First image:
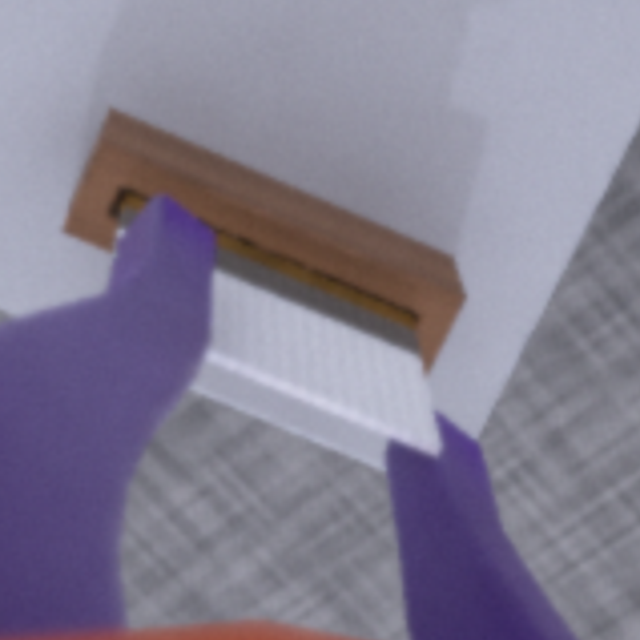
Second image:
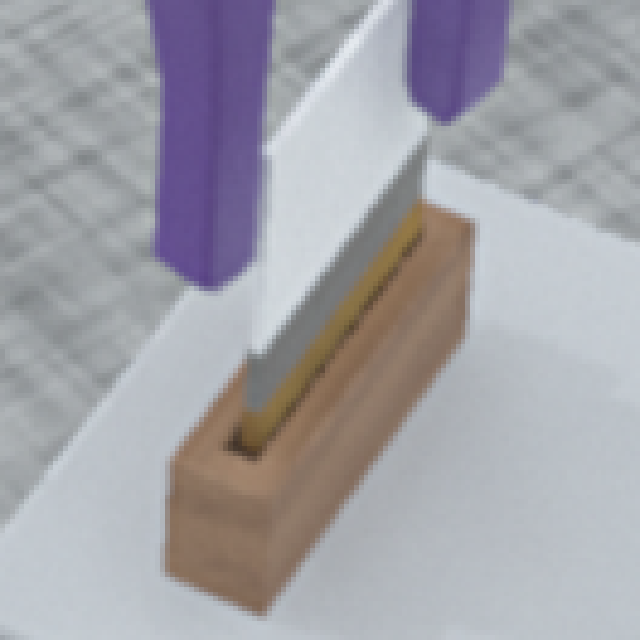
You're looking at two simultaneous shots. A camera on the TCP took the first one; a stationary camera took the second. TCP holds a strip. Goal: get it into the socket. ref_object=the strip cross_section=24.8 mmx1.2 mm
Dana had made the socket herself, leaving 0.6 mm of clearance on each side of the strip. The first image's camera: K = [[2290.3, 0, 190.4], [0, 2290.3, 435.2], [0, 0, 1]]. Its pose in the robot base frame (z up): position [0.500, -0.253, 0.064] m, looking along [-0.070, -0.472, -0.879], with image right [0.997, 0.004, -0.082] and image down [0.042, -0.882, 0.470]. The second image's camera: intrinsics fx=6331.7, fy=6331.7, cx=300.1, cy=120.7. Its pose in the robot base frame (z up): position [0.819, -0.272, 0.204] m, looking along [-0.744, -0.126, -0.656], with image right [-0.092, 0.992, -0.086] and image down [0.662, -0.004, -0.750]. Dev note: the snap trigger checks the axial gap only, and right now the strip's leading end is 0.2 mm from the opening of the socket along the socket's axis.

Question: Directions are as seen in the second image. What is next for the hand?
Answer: It's lined up and straight, so slide it straight in.

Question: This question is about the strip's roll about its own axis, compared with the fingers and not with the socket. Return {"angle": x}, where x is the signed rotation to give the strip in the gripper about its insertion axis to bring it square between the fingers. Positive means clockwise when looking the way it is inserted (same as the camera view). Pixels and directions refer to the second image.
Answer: {"angle": 15}

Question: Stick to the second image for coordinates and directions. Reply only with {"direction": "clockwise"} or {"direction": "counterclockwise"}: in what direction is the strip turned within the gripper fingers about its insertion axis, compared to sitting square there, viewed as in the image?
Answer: {"direction": "counterclockwise"}

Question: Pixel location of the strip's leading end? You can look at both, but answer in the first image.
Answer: [268, 261]

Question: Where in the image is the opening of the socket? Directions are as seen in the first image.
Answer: [264, 266]

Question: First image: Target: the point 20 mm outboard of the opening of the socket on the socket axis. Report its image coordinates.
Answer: [267, 343]

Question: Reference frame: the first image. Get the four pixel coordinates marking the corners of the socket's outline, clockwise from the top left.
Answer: [120, 187], [419, 316], [406, 343], [108, 215]

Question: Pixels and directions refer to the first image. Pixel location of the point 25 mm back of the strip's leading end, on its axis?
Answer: [272, 360]

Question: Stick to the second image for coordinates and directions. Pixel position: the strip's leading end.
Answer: [332, 335]

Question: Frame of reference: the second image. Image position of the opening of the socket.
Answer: [326, 334]

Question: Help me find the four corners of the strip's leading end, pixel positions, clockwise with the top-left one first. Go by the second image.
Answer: [405, 224], [420, 230], [257, 451], [242, 444]

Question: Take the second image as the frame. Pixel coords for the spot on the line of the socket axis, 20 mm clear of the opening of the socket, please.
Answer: [340, 138]

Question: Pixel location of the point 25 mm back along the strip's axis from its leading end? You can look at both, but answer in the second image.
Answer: [350, 88]

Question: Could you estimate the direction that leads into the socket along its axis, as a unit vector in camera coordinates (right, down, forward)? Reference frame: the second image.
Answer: [-0.05, 0.70, 0.71]

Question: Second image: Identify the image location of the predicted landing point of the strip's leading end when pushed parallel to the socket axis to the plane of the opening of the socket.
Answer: [332, 337]

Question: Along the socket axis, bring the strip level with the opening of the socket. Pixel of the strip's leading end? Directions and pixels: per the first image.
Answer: [267, 261]
